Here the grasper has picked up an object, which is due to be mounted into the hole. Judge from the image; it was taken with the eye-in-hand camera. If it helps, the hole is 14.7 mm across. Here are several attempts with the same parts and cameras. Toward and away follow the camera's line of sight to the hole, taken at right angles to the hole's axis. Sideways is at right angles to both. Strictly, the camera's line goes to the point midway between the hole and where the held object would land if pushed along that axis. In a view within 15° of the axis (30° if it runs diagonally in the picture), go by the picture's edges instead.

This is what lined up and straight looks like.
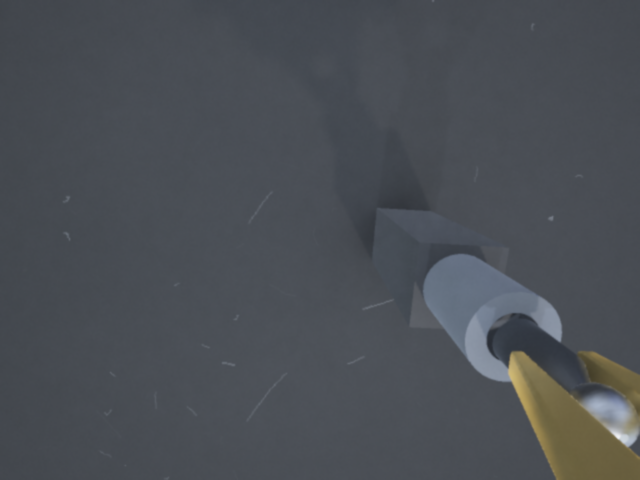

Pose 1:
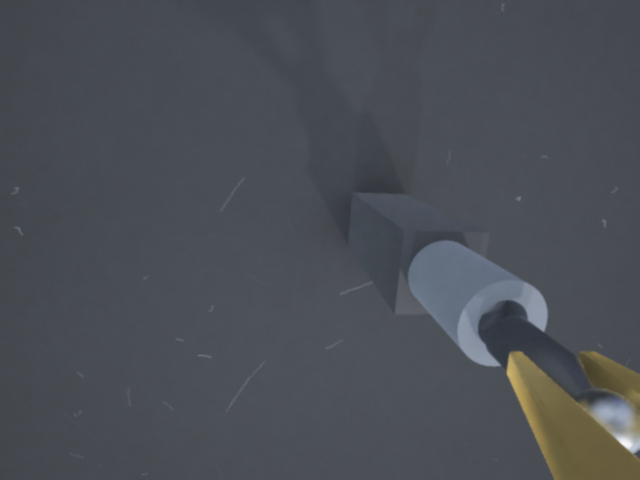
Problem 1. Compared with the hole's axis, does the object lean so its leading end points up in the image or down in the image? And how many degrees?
0°

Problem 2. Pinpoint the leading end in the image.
[507, 336]

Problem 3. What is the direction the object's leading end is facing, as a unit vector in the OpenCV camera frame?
[-0.17, -0.31, 0.94]

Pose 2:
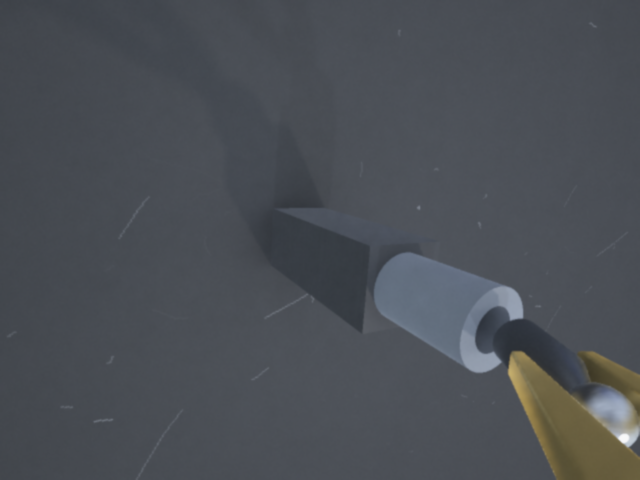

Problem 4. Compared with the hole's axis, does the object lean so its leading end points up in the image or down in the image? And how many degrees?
12° up

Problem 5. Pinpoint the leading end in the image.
[516, 340]

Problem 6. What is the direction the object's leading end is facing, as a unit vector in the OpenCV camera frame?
[-0.02, -0.22, 0.98]

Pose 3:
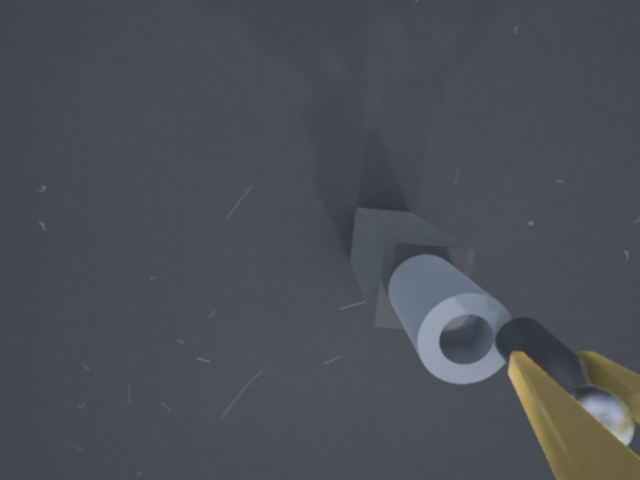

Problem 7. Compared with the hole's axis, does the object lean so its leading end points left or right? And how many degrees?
4° right

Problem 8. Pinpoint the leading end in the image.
[519, 339]

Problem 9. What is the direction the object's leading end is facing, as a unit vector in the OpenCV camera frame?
[0.04, -0.25, 0.97]

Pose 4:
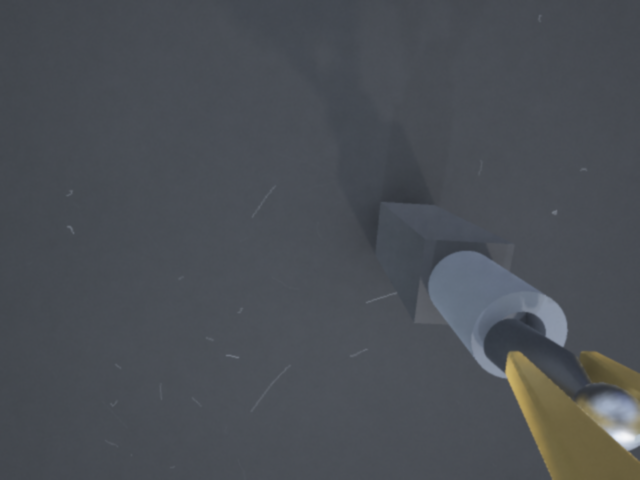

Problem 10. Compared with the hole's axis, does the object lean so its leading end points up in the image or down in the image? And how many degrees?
7° down

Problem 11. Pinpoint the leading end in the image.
[504, 340]

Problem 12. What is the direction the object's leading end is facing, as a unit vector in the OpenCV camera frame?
[-0.19, -0.23, 0.95]

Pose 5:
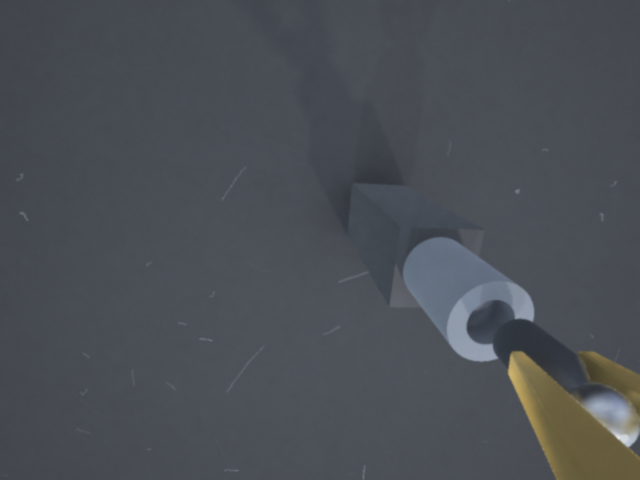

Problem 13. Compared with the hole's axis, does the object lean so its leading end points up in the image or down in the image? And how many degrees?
1° down

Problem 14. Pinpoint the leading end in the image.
[516, 340]

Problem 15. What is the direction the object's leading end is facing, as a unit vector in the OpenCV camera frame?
[-0.02, -0.22, 0.98]

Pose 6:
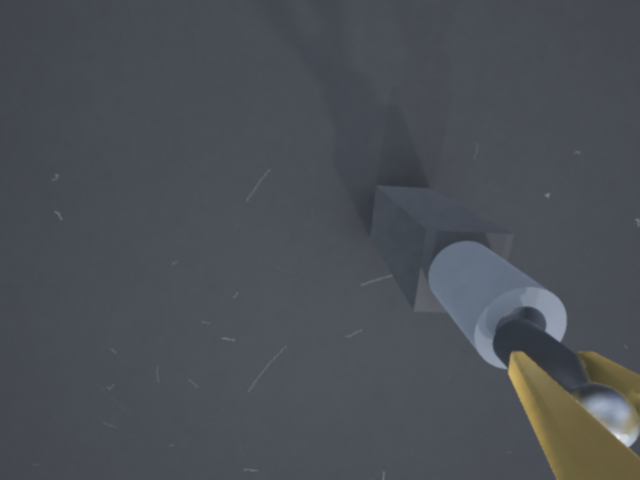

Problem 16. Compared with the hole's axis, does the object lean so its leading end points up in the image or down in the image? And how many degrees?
3° down

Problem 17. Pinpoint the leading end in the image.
[516, 340]

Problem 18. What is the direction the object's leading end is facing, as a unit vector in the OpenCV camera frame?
[-0.02, -0.22, 0.98]

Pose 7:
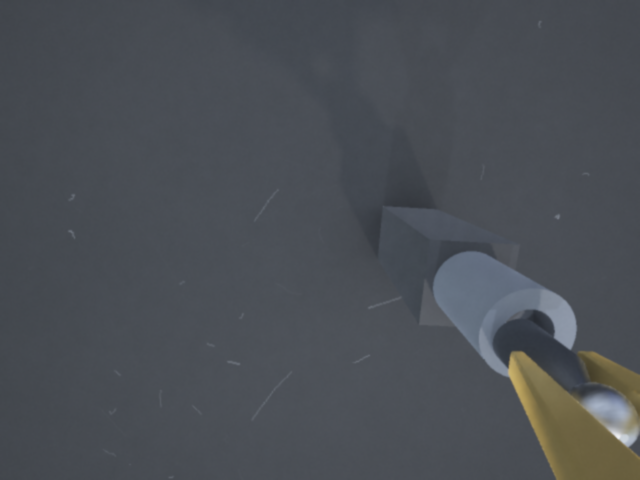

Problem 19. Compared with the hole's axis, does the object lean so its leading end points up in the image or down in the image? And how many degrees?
0°

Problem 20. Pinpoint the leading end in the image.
[516, 340]

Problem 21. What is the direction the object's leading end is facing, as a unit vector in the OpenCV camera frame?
[-0.02, -0.22, 0.98]
